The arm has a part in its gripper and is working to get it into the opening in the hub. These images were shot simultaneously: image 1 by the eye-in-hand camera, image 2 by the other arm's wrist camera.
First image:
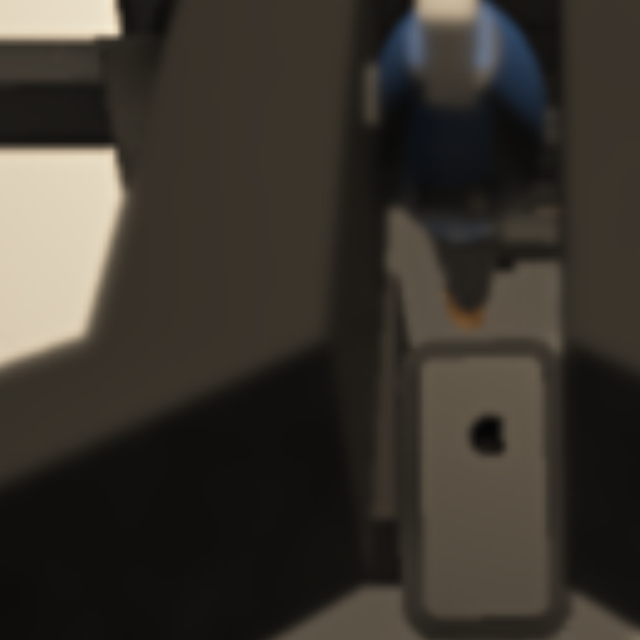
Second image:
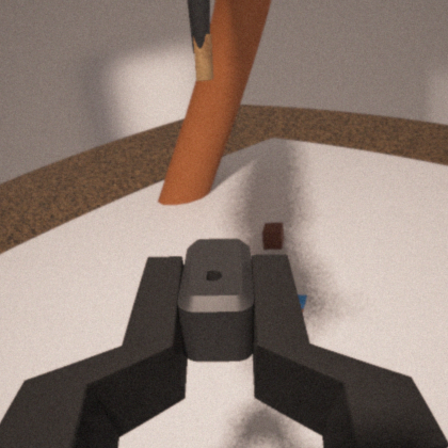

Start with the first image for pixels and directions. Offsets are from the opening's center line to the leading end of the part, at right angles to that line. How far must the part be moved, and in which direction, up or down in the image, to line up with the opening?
3 mm down
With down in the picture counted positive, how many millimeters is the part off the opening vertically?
-3 mm
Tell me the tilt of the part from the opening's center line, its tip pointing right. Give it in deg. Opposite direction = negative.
-1
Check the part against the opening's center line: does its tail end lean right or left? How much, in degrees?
1 degree right
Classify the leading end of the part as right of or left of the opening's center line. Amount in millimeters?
0 mm
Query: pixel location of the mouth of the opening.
(490, 435)
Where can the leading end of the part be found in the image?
(470, 305)
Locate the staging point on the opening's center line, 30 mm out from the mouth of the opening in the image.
(478, 376)
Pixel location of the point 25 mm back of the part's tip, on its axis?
(464, 215)
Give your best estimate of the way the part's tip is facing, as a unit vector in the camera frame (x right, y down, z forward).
[-0.03, 0.40, 0.91]
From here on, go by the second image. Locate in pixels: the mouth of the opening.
(212, 275)
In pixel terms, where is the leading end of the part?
(203, 79)
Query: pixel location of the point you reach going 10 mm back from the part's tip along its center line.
(199, 20)
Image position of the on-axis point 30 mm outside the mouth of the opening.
(205, 134)
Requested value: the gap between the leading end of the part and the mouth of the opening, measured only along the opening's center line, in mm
40
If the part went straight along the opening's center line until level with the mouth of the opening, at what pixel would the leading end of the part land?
(212, 284)
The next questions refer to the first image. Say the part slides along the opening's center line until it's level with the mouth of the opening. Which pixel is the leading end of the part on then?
(488, 400)
